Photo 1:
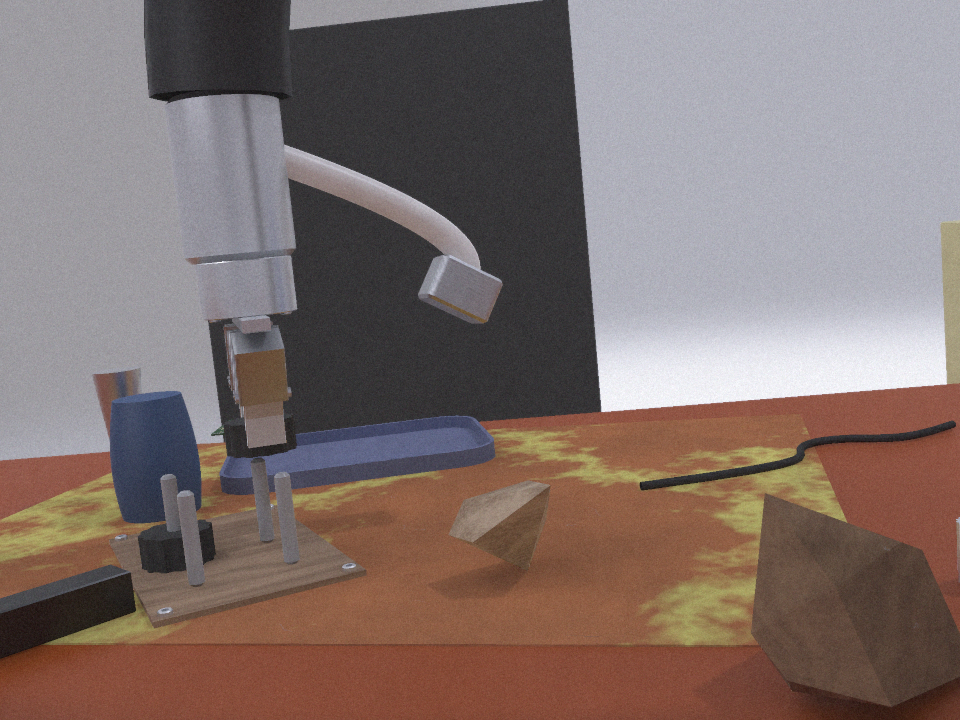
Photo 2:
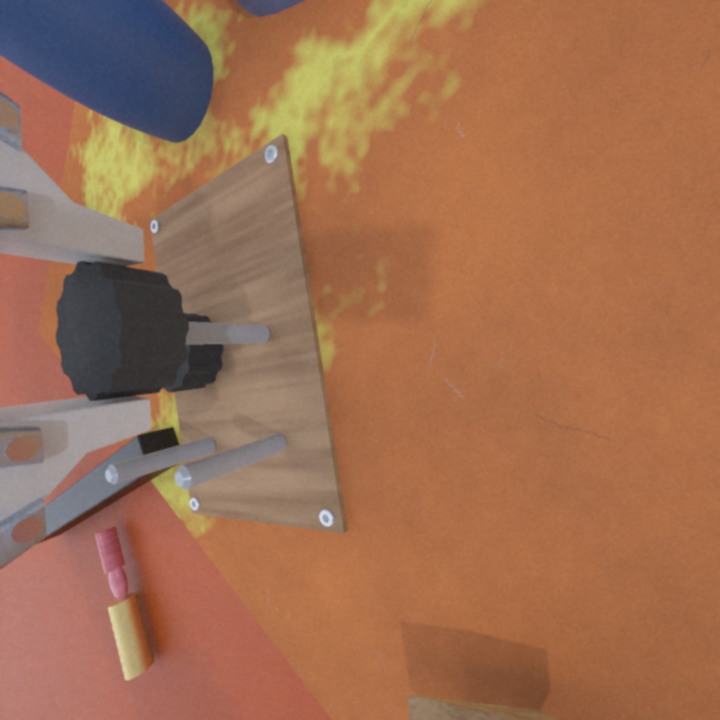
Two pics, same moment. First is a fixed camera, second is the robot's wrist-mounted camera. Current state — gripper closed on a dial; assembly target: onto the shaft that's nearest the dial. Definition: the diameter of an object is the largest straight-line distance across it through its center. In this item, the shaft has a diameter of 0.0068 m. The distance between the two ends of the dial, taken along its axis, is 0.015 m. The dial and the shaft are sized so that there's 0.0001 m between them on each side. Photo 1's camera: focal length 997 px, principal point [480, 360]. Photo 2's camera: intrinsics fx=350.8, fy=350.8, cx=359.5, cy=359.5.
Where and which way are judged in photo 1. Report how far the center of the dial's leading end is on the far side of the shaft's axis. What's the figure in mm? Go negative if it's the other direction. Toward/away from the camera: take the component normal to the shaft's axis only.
0.2
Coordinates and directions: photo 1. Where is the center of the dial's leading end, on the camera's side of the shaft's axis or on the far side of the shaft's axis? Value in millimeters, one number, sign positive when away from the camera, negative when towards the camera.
0.2
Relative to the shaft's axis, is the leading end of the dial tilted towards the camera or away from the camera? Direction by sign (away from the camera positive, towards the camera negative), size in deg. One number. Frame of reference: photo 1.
-1
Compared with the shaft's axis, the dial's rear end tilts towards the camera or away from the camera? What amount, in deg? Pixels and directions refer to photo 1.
Away, 1 degree
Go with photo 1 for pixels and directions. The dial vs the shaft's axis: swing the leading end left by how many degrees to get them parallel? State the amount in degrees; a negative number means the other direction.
-1
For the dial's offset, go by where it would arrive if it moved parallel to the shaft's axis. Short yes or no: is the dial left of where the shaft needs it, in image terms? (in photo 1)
No
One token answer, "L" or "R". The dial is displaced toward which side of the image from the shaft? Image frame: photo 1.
R
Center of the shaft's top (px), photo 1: [257, 458]
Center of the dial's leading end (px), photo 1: [262, 450]
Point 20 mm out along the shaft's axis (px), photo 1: [252, 416]
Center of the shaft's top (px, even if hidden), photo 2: [158, 333]
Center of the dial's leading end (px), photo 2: [151, 332]
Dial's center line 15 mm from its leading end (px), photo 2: [86, 331]
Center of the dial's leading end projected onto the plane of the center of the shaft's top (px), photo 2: [163, 332]
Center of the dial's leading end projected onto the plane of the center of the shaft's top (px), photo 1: [263, 457]
